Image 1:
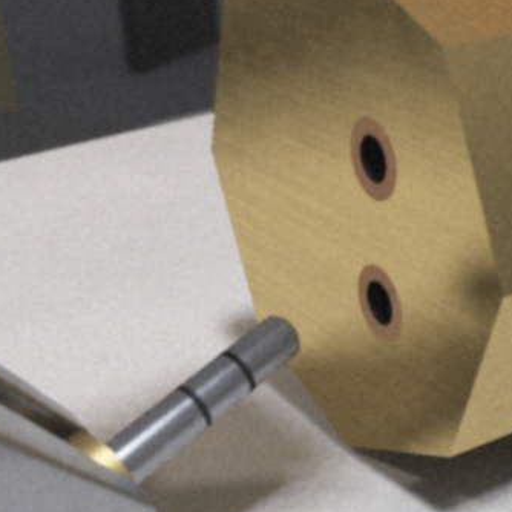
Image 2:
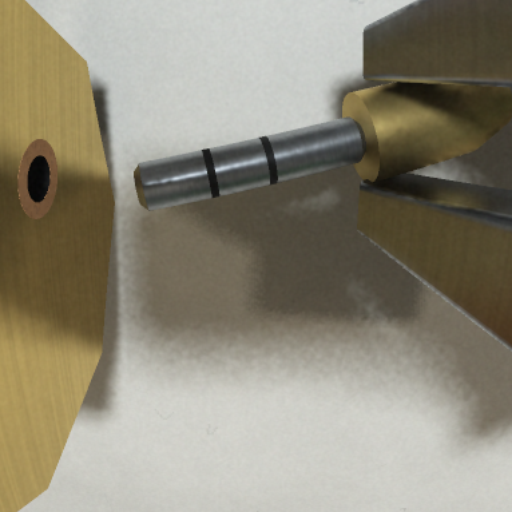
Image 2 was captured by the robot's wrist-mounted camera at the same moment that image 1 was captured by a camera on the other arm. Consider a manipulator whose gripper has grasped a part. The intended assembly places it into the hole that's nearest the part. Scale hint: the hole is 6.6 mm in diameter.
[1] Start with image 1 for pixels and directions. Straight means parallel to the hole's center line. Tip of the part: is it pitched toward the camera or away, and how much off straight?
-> Away, 3°
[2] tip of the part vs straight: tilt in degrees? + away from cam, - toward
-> +3°
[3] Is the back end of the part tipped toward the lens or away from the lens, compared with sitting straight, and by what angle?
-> Toward the lens, 3°
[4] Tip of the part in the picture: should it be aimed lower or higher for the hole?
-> lower
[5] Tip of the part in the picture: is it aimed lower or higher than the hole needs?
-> higher
